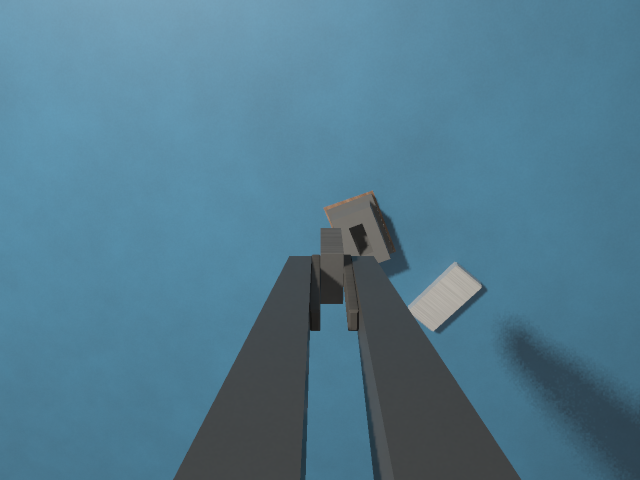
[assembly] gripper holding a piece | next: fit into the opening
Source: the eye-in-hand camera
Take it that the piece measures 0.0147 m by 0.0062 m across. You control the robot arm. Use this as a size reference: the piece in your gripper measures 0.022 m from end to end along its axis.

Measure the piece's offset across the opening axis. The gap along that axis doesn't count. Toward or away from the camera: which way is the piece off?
Toward the camera
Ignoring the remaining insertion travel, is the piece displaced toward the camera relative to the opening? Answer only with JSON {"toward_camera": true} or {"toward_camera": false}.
{"toward_camera": true}
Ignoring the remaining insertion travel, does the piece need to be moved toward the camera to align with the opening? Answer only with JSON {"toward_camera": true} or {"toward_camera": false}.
{"toward_camera": false}
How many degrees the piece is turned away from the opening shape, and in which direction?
22° clockwise
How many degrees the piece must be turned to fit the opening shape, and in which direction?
22° counterclockwise
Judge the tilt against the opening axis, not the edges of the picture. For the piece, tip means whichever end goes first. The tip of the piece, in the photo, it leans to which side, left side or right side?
left
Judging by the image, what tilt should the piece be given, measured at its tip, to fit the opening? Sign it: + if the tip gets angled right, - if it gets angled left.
2°
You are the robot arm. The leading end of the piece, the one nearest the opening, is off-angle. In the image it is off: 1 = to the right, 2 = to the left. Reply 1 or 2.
2
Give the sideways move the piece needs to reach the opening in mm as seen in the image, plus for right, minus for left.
+12 mm
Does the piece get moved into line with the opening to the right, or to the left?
right
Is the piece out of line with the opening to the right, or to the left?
left
